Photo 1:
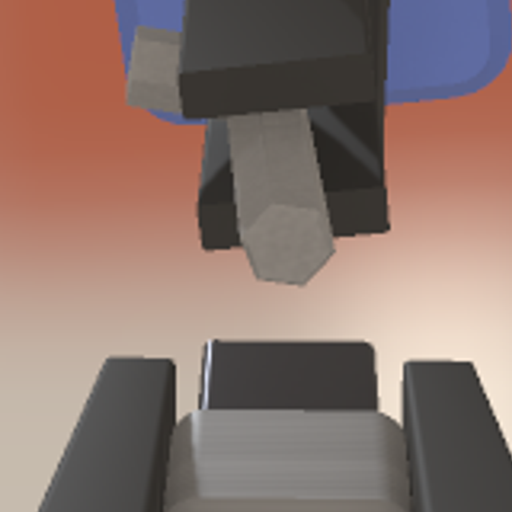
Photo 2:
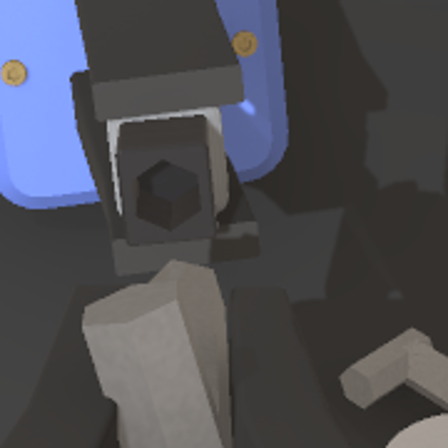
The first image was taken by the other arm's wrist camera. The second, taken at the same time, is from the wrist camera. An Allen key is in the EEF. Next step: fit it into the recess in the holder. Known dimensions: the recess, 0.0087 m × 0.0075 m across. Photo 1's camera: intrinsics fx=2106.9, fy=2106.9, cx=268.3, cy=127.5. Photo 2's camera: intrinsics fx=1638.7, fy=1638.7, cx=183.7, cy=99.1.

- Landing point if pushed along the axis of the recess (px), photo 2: (185, 192)
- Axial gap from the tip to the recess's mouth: 29 mm
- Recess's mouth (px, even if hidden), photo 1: (288, 405)
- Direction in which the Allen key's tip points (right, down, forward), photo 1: [0.06, 0.38, -0.92]
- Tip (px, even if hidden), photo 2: (183, 296)
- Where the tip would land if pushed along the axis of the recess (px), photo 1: (286, 432)

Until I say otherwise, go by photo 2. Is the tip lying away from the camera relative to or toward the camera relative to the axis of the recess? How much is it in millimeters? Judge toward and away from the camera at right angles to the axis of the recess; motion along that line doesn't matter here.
0 mm
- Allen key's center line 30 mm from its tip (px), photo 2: (182, 424)
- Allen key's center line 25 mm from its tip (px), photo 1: (270, 133)
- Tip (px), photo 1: (288, 247)
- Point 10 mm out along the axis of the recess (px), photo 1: (289, 337)
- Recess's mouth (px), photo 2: (166, 195)

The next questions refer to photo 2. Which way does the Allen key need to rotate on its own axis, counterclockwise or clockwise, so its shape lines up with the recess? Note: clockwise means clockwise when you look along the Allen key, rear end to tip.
Clockwise

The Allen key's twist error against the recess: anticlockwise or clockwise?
The twist error is anticlockwise.
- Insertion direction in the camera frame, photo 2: [0.00, -0.28, 0.96]
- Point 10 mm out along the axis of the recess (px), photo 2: (165, 227)

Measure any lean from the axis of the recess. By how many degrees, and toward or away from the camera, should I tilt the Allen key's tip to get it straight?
4 degrees, toward the camera.

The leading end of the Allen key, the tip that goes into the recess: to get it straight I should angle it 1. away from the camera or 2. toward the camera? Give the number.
2
